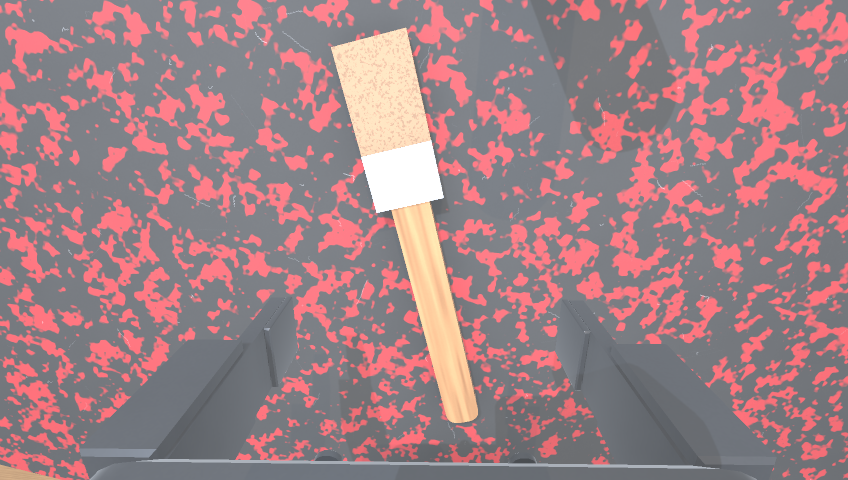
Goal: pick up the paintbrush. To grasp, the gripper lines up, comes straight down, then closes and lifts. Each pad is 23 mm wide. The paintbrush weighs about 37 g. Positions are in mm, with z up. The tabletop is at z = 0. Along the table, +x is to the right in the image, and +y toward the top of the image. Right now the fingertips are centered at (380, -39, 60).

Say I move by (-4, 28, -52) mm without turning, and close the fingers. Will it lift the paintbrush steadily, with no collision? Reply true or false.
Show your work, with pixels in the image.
Open fingertips: (315, 213) and (522, 214)
Their height above the table: 7 mm
Way in: clear.
The fingers overlap it by 6 mm from their tips.
Width at the pads: 32 mm
Once gripped, the pads press on it about 5° from head-on.
Weight: about 37 g
Center of mass: (418, 231), 12 mm horizontally from the middle of where it's gripped
The pads can hold that.
Answer: true

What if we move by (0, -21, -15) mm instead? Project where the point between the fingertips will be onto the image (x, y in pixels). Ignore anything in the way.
(426, 350)

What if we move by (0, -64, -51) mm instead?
(426, 376)

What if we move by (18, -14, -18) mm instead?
(469, 331)

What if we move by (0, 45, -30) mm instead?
(427, 189)

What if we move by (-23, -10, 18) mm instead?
(359, 378)

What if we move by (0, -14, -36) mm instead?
(426, 310)
